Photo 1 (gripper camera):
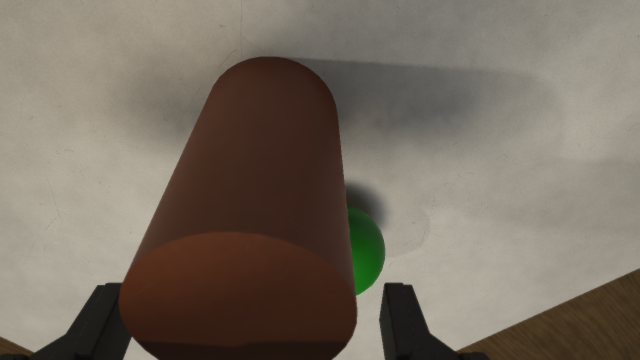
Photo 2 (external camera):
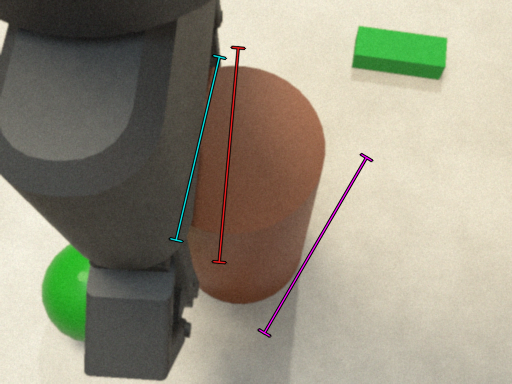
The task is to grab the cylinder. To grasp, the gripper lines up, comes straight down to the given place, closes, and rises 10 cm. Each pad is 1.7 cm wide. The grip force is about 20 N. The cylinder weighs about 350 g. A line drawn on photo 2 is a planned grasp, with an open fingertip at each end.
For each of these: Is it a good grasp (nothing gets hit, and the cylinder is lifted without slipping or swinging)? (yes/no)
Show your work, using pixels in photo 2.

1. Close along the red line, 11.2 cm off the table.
Open fingertips: [219, 262] and [238, 47]
Way in: clear.
The fingers overlap it by 0.6 cm from their tips.
Width at the pads: 6.4 cm
Once gripped, the pads press on it head-on.
Weight: about 350 g
Center of mass: [237, 204], 0.2 cm horizontally from the middle of where it's gripped
The pads can hold that.
Answer: yes
